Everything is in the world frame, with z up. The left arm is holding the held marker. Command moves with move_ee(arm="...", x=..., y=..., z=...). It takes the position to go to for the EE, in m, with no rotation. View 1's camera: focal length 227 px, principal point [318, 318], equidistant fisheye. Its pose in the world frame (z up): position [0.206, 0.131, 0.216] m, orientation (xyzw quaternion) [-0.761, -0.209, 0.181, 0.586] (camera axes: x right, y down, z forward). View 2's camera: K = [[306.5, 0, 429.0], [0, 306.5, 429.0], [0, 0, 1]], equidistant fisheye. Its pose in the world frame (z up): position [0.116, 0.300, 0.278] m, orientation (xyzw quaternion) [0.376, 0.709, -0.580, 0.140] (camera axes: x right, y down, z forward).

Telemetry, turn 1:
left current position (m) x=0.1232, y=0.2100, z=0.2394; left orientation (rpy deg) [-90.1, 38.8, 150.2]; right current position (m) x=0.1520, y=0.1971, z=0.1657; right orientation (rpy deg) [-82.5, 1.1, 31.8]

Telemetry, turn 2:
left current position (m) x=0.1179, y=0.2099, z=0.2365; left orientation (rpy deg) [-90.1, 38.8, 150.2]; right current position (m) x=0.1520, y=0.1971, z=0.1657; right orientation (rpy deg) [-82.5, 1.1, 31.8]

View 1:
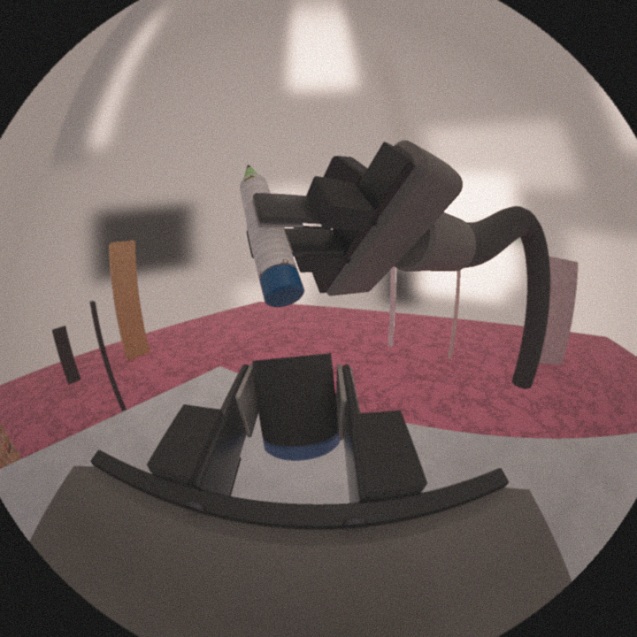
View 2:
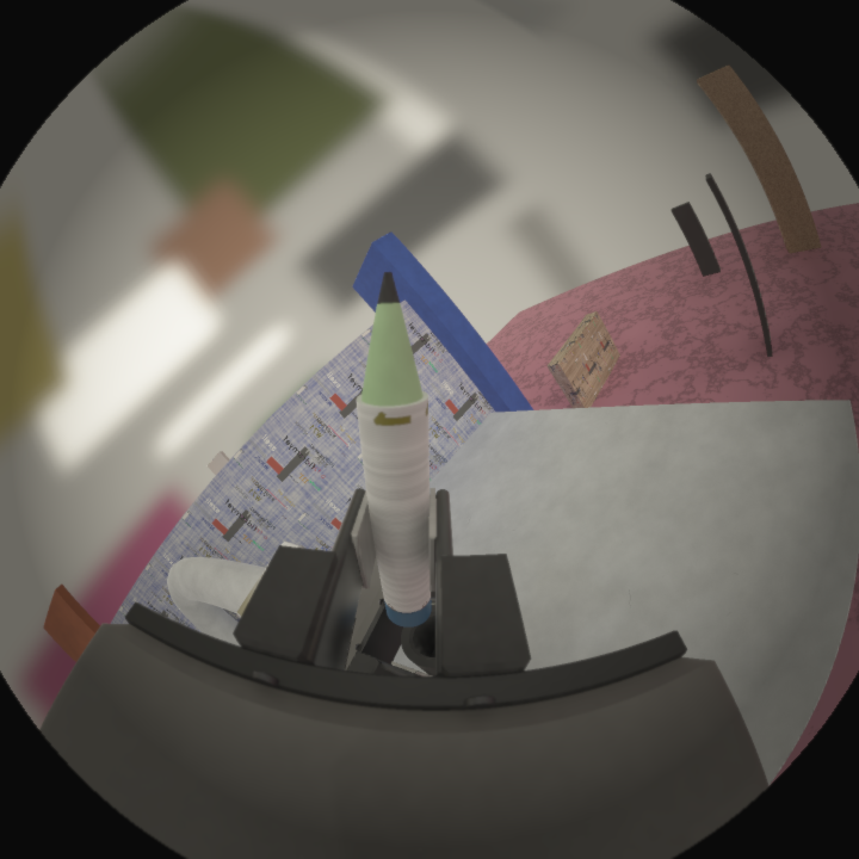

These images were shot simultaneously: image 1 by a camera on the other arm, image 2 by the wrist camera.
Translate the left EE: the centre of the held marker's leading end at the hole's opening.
move_ee(arm="left", x=0.1225, y=0.2060, z=0.2126)

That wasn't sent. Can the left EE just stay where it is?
move_ee(arm="left", x=0.1179, y=0.2099, z=0.2365)
